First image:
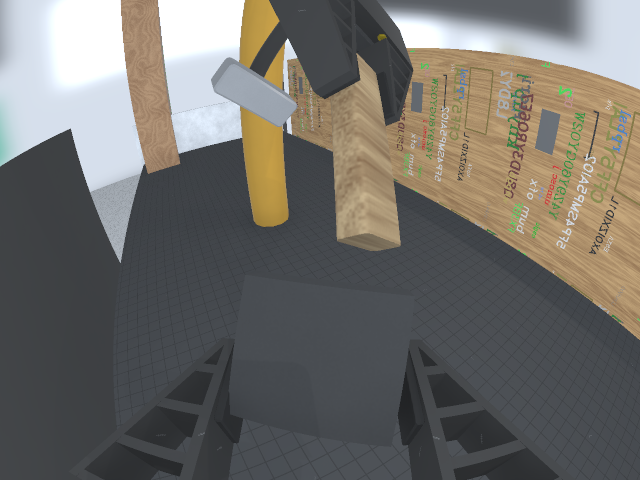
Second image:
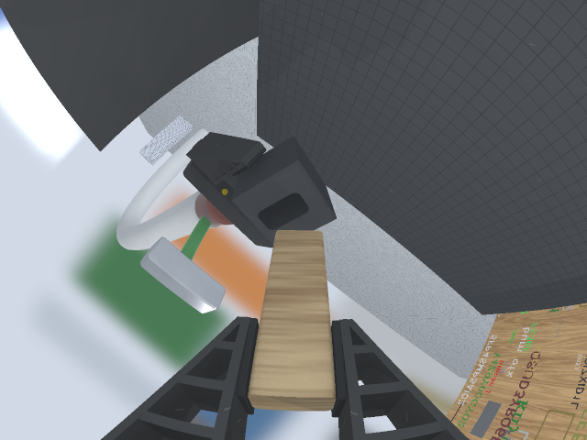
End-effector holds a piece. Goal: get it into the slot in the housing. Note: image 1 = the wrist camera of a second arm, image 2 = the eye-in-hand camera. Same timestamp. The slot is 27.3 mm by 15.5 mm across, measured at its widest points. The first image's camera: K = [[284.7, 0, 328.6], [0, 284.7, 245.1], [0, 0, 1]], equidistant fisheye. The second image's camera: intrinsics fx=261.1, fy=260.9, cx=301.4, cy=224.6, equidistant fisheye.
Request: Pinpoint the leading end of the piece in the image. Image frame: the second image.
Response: (299, 240)
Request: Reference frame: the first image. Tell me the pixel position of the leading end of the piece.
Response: (370, 243)
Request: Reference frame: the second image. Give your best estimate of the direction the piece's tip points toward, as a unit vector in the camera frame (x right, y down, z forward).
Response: [0.02, -0.50, 0.86]
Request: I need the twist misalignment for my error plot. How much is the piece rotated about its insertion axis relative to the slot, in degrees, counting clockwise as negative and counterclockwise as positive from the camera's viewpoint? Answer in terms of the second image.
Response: -31.0°
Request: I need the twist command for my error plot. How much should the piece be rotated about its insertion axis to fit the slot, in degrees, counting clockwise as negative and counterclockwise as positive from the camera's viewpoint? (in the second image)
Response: 31.0°
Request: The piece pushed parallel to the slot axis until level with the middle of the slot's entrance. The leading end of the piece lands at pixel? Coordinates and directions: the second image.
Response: (296, 221)
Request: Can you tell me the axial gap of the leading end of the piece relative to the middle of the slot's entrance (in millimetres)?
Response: 16.4 mm
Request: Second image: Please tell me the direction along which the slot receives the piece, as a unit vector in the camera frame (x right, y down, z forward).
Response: [-0.09, -0.62, 0.78]
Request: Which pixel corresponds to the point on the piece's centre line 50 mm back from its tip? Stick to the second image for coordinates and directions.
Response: (295, 314)
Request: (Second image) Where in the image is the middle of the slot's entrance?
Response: (283, 212)
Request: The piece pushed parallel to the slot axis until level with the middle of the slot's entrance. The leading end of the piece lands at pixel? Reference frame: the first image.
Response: (365, 292)
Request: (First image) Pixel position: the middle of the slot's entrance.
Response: (334, 287)
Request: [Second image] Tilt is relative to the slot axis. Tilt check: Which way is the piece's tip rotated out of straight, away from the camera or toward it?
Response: The tip is rotated 8.1° away from the camera.
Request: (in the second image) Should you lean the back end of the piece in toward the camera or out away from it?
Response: away
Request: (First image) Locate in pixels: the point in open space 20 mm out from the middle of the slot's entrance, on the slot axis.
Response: (342, 227)
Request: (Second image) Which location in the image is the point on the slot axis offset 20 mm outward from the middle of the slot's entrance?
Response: (284, 235)
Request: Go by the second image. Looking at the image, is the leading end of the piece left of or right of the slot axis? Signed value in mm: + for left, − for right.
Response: -7.2
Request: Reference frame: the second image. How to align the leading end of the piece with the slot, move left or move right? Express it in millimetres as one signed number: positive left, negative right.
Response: 7.2
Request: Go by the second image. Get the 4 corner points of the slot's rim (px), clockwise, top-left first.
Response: (255, 214), (297, 190), (311, 210), (270, 231)
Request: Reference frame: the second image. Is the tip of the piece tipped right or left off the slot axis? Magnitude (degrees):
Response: right, 5.6 degrees
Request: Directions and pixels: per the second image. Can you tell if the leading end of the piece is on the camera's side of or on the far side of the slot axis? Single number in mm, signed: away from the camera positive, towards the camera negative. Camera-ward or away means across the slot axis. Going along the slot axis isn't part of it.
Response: 7.3
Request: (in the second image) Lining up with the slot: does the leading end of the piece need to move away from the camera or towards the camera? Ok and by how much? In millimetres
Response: towards, 7.3 mm
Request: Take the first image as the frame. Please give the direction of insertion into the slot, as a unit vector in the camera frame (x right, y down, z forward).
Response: [-0.14, 0.96, -0.23]
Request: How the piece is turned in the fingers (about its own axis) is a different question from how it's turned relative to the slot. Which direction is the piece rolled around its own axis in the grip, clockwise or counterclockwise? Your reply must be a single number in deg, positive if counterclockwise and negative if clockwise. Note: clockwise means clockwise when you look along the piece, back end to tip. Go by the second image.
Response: 0.2
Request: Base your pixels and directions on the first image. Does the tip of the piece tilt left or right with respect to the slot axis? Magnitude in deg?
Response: right, 9.8 degrees
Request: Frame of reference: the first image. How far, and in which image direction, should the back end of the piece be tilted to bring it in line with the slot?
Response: 9.8° to the right
